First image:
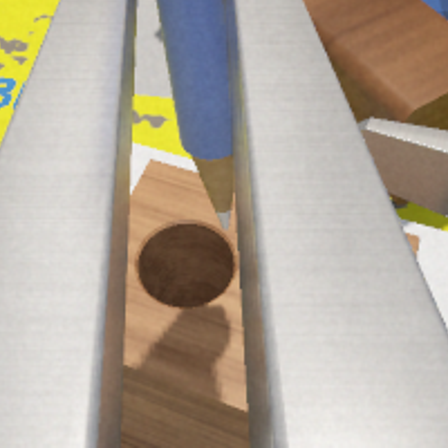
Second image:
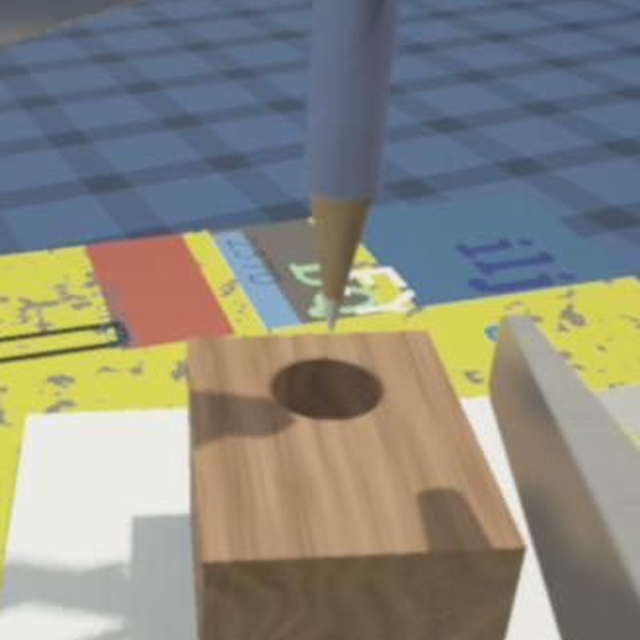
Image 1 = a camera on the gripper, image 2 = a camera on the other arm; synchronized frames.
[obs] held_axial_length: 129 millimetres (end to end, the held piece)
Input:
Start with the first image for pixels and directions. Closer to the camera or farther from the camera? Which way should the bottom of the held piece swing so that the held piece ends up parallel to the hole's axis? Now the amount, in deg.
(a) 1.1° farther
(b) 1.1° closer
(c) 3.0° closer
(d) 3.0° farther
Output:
d

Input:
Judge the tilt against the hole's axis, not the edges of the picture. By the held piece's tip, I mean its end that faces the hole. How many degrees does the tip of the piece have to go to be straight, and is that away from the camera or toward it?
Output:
3.0°, away from the camera

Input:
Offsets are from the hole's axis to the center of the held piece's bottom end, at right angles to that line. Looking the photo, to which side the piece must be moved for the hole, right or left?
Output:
Left

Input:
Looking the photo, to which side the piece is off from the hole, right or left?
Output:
Right

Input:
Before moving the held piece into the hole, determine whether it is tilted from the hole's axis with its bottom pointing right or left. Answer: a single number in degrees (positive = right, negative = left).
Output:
3.6

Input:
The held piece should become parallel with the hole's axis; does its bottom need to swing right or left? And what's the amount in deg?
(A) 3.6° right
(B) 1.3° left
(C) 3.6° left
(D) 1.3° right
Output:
C

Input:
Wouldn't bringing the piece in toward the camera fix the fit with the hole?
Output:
No

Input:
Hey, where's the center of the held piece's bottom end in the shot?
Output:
(225, 227)

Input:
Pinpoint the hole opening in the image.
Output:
(185, 262)

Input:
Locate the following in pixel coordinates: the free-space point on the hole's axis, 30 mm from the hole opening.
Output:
(174, 144)

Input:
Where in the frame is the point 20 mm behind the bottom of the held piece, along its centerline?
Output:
(212, 137)

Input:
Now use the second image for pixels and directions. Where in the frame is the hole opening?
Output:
(326, 385)

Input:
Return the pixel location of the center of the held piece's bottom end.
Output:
(330, 329)

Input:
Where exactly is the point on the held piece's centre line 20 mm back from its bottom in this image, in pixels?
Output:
(341, 190)

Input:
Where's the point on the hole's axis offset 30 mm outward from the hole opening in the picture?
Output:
(339, 206)

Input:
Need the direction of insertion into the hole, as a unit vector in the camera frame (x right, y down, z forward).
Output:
[0.01, 0.83, 0.56]

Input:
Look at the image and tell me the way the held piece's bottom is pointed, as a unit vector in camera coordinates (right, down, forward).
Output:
[-0.01, 0.87, 0.49]

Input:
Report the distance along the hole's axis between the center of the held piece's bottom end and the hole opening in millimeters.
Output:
15.4 mm

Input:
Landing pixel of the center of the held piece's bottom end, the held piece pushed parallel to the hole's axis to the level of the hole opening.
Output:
(324, 419)

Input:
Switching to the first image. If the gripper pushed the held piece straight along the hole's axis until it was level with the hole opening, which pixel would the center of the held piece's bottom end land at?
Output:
(228, 285)

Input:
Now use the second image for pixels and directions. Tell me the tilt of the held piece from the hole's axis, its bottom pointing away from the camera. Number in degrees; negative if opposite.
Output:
-4.6

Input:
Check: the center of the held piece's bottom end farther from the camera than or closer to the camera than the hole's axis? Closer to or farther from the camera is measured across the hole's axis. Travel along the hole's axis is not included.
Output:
closer

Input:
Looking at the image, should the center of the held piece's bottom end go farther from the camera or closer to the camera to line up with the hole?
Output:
farther
